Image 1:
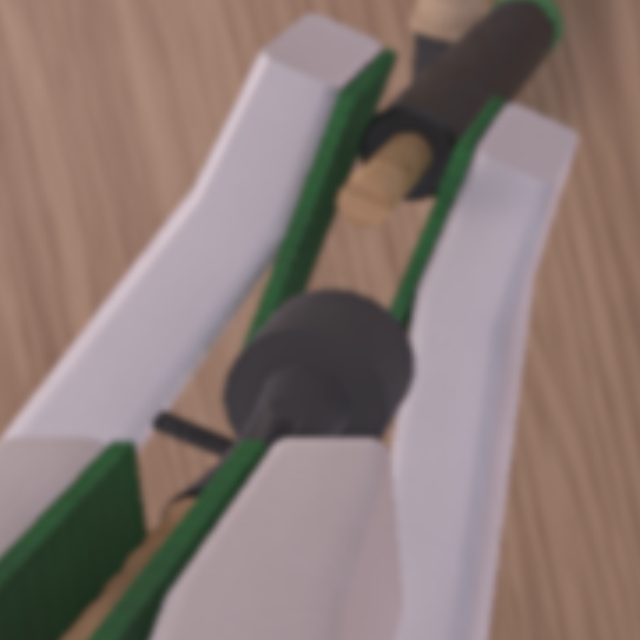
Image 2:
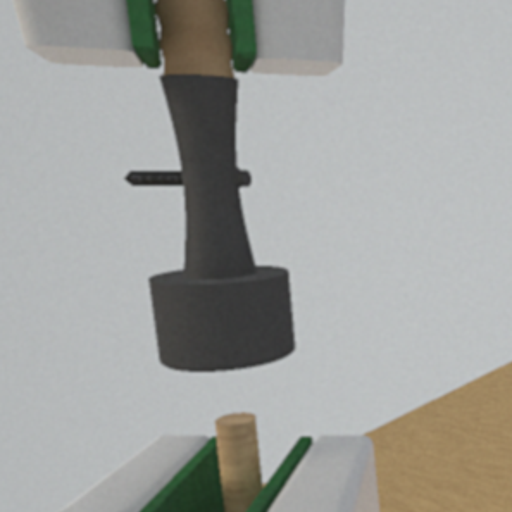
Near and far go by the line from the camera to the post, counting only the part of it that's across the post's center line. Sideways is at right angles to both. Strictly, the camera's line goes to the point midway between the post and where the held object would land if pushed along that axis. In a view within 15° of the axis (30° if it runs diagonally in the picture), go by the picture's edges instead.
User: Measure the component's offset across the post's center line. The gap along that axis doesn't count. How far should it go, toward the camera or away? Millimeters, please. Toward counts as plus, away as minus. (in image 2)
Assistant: -11.3 mm
